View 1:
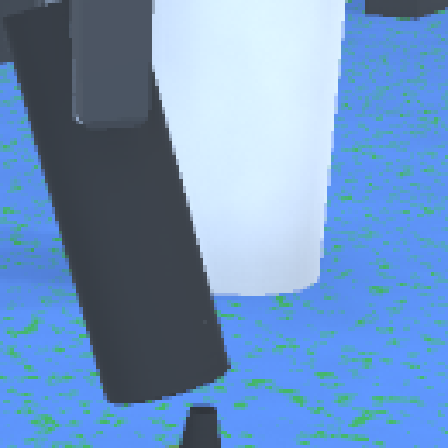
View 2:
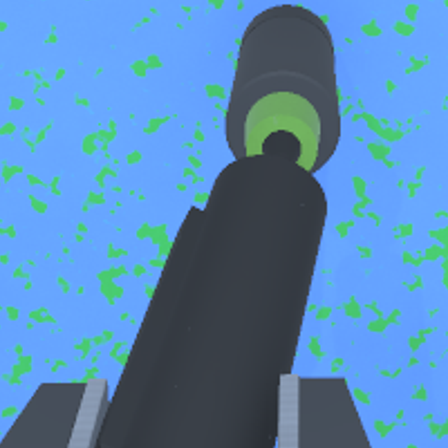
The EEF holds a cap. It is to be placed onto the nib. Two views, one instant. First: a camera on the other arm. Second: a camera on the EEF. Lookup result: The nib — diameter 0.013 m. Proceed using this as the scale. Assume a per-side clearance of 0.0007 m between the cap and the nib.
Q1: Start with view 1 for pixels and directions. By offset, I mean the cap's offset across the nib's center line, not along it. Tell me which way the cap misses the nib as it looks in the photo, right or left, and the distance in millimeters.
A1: Left, 5.1 millimeters
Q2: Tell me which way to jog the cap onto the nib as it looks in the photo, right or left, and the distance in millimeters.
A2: Right, 5.1 millimeters
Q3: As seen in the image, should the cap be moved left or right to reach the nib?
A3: Right
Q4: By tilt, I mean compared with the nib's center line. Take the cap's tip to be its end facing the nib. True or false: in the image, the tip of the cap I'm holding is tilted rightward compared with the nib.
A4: True
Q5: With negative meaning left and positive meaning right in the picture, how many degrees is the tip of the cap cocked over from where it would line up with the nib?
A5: 19°
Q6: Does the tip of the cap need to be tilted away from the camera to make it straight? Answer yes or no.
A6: yes
